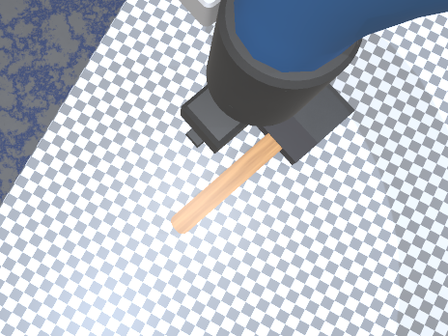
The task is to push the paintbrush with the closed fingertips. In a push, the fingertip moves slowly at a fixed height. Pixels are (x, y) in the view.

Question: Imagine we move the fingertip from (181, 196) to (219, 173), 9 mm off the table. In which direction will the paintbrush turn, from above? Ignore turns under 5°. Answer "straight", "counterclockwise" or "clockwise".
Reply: straight
